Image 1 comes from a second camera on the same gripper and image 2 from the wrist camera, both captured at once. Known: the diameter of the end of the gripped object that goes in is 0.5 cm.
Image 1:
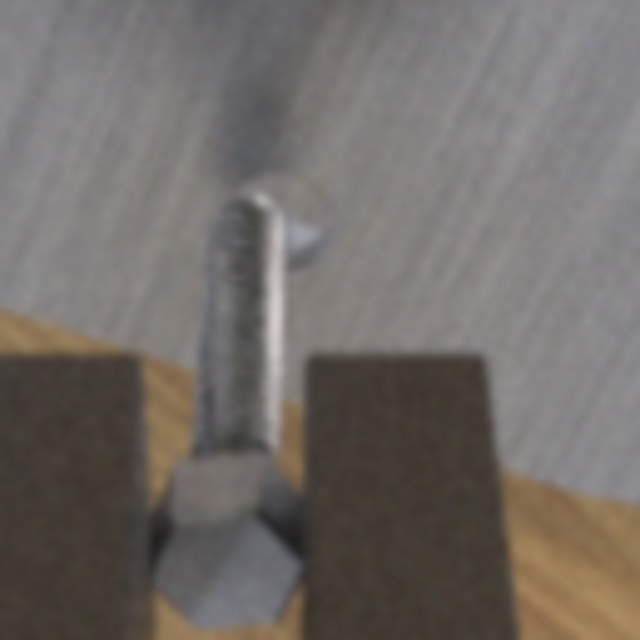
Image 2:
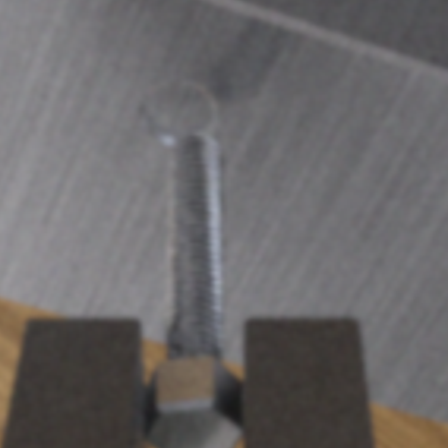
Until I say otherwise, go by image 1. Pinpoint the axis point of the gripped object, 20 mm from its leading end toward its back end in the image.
(236, 417)
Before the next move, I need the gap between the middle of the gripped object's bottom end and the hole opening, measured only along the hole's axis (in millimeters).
3
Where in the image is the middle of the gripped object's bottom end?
(249, 228)
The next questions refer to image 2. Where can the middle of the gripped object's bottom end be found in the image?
(197, 151)
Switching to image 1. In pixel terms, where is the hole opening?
(279, 224)
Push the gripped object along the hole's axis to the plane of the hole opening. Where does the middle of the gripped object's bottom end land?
(250, 198)
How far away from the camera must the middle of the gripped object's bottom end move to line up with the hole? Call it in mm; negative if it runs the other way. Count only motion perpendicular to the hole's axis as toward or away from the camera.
2
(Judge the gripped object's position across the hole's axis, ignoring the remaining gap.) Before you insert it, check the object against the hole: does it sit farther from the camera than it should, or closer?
Closer
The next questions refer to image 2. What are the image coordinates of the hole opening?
(178, 113)
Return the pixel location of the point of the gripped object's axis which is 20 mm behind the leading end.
(194, 310)
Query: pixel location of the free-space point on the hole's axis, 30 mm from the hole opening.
(166, 341)
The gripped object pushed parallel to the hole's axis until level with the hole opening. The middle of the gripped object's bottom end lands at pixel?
(197, 130)
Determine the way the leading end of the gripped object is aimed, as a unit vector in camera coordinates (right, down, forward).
[-0.01, -0.76, 0.65]
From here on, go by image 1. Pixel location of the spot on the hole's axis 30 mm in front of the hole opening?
(272, 541)
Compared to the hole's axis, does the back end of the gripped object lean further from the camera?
No
